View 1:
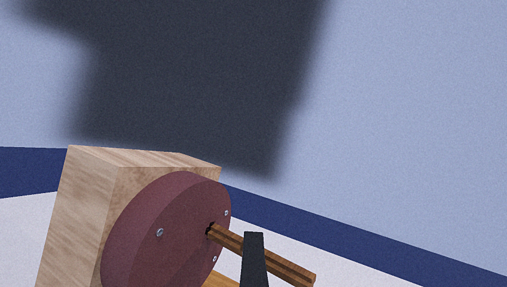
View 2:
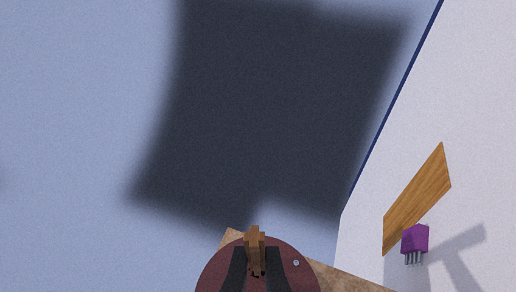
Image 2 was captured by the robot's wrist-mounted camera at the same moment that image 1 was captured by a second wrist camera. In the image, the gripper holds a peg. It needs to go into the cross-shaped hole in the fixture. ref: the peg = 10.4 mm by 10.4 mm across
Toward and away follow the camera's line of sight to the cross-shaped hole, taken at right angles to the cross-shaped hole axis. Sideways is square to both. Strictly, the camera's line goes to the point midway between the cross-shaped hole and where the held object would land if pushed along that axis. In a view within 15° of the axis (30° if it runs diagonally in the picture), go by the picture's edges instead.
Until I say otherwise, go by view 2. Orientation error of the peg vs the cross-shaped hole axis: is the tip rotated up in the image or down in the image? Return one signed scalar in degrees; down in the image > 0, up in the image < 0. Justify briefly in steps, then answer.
Tip at (257, 267)
50 mm back along its center line: (255, 248)
If it were straight, that would be at (258, 242)
The difference has a component of 6.1 px down in the image
At about 1.82 px/mm, that's 6.1 / 1.82 = 3.4 mm
Its tail end leans asin(3.4 / 50) = 4° that way, so its tip points up in the image
Answer: -4

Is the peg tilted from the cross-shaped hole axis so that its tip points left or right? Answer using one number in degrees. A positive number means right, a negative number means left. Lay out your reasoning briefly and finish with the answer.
Tip at (257, 267)
50 mm back along its center line: (255, 248)
If it were straight, that would be at (258, 242)
The difference has a component of 3.1 px left
At about 1.79 px/mm, that's 3.1 / 1.79 = 1.7 mm
Its tail end leans asin(1.7 / 50) = 2° that way, so its tip points right
Answer: +2

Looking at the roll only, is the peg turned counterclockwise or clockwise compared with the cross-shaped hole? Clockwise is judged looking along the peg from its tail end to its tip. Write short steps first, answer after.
Across its tip, its midline runs from (250, 267) to (265, 267)
Matched to the cross-shaped hole, that would run from (251, 265) to (264, 270)
So it's rolled about 20° counterclockwise
Answer: counterclockwise

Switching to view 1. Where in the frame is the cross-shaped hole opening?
(210, 230)

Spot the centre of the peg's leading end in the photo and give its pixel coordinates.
(212, 231)

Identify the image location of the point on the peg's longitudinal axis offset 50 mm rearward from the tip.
(276, 264)

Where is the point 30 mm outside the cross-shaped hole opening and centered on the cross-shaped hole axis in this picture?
(247, 248)

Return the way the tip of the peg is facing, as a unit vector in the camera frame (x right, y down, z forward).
[-0.83, -0.21, 0.51]

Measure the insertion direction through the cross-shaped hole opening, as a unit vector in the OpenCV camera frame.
[-0.87, -0.23, 0.45]

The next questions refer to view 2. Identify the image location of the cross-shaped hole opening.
(257, 268)

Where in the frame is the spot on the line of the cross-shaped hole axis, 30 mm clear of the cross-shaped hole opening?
(258, 255)

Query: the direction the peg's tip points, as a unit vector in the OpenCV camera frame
[0.02, 0.60, 0.80]

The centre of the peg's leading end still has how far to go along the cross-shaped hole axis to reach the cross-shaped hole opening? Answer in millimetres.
1.6 mm

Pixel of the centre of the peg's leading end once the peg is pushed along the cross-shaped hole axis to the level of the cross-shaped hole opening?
(257, 268)

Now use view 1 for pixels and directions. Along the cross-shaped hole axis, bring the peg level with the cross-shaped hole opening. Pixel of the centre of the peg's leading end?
(210, 230)
